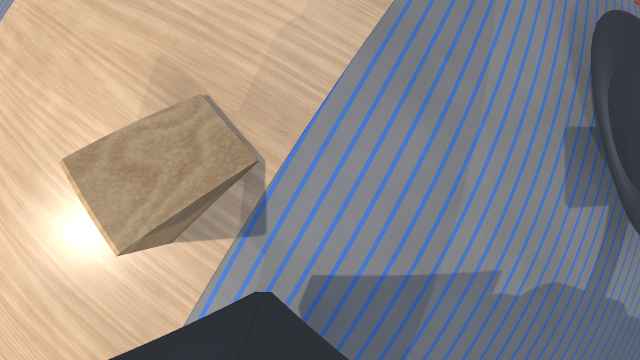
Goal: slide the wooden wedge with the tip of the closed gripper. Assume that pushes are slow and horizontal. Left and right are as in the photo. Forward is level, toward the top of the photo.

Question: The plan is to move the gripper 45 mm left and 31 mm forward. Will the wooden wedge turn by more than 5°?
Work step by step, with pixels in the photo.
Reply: The push goes from (265, 306) to (152, 220).
In the photo, it goes mostly left.
The center of mass is at (157, 177).
The push's line passes below the center of mass.
Pushing left, below the center of mass, turns it clockwise.
Answer: Yes
